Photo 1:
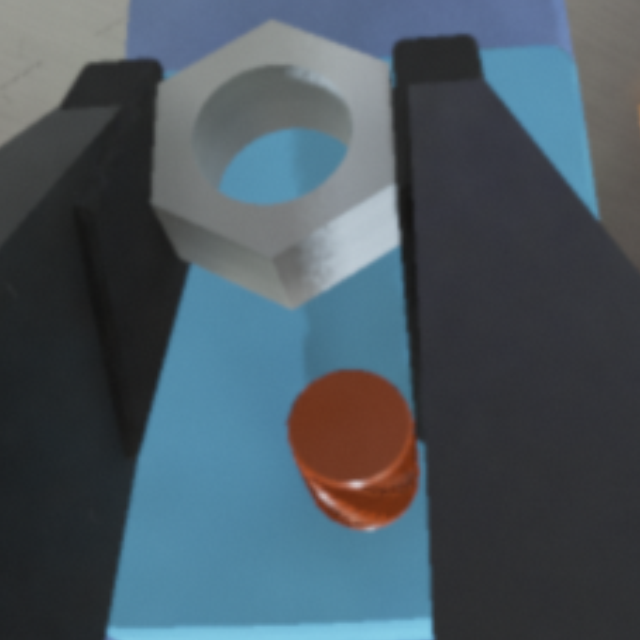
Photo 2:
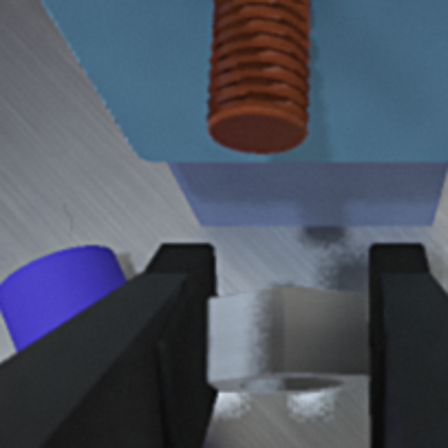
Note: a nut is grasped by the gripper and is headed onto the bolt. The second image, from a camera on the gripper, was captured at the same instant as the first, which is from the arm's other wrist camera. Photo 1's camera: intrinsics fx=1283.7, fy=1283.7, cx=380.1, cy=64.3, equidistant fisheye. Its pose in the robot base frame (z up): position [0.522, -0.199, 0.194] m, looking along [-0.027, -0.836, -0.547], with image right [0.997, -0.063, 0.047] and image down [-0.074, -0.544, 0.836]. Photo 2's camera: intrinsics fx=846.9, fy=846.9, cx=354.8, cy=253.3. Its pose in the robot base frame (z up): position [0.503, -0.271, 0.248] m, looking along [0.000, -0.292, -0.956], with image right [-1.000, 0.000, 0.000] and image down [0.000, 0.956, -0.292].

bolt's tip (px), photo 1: (349, 426)
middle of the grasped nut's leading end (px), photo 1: (291, 193)
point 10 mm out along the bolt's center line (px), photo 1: (339, 391)
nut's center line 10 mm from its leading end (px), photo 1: (271, 133)
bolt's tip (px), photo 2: (257, 135)
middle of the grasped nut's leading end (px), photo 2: (291, 304)
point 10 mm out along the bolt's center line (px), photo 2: (254, 217)
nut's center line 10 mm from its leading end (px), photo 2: (292, 383)
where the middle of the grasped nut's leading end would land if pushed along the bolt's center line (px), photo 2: (293, 186)
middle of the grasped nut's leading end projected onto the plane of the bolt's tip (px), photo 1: (312, 269)
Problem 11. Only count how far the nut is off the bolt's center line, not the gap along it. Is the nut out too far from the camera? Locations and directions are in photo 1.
Yes
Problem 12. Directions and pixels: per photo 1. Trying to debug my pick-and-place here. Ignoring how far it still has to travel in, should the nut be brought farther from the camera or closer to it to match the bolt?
Closer
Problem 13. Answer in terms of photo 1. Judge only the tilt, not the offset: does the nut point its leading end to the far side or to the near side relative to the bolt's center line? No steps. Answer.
near side
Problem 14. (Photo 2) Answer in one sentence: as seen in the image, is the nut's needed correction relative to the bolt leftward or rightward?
Its needed correction is leftward.
